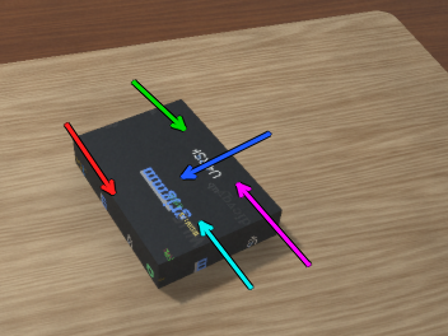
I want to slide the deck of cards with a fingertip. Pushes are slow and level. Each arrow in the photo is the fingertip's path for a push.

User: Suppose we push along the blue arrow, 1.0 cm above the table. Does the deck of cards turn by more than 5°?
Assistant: No
